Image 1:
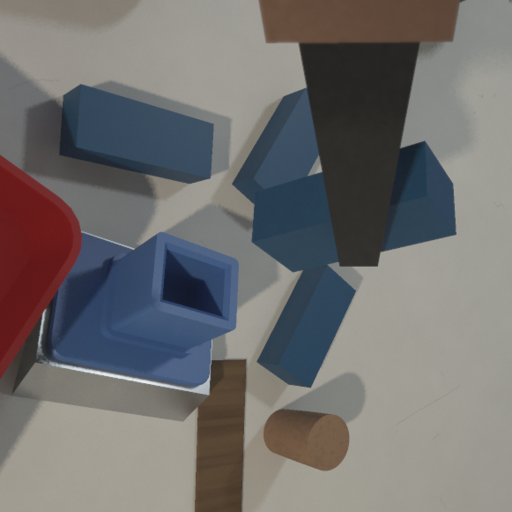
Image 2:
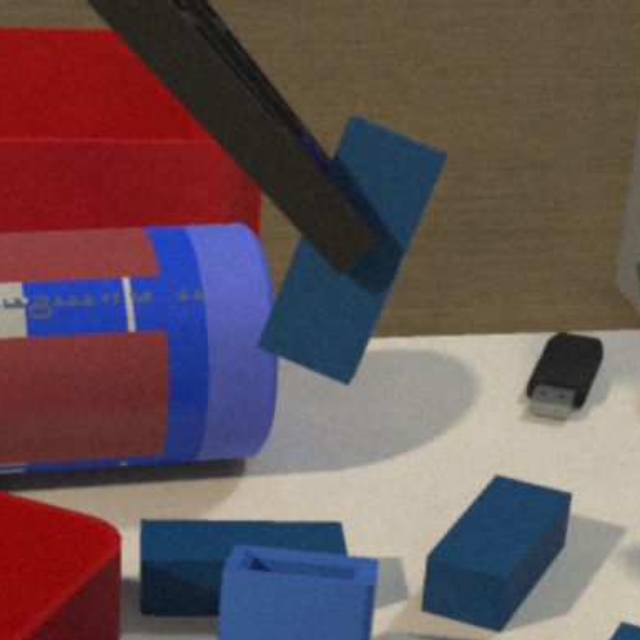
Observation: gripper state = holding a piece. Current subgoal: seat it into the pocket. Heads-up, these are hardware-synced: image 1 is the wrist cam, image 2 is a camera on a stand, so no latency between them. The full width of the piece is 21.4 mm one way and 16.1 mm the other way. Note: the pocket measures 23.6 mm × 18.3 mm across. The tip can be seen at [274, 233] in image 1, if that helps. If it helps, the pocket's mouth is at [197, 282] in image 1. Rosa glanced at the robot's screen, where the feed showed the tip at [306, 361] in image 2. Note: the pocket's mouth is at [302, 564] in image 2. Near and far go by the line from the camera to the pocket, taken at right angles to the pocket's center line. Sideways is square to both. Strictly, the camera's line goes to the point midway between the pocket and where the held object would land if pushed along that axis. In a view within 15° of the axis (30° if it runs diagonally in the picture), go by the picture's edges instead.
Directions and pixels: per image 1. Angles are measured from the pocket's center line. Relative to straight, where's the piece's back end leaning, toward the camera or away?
It's leaning away from the camera.
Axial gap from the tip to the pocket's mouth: 45.2 mm
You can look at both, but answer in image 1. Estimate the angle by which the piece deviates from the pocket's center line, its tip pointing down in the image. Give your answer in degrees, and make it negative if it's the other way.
-12
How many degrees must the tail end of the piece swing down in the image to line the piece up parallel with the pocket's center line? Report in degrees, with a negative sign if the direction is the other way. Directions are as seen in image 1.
-12
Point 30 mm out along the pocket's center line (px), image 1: [251, 253]
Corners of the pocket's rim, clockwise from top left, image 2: [254, 550], [357, 561], [352, 578], [245, 567]
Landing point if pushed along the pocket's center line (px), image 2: [288, 563]
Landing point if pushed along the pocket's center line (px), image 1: [189, 280]
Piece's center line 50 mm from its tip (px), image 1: [435, 190]
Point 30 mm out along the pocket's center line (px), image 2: [314, 431]
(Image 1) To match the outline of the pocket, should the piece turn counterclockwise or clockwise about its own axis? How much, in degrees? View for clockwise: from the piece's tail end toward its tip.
Counterclockwise, 2°
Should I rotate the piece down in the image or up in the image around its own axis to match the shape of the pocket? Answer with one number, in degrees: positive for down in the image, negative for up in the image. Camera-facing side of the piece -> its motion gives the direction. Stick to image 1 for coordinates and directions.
2
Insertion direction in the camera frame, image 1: [-0.70, 0.27, 0.66]
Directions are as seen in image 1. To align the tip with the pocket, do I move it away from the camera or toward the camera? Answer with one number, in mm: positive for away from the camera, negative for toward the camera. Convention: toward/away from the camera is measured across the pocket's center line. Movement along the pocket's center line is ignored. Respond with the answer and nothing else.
2.6
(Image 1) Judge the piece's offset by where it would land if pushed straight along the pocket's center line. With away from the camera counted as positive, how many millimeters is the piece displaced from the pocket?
-2.6 mm
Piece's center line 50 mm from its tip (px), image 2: [396, 142]
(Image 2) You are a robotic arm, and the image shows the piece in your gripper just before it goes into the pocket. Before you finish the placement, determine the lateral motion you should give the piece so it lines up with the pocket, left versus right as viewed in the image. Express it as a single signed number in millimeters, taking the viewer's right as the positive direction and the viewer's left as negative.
+3.2 mm
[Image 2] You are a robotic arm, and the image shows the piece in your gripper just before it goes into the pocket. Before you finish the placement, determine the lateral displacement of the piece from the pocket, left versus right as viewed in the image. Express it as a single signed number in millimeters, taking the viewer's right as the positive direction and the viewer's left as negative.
-3.2 mm
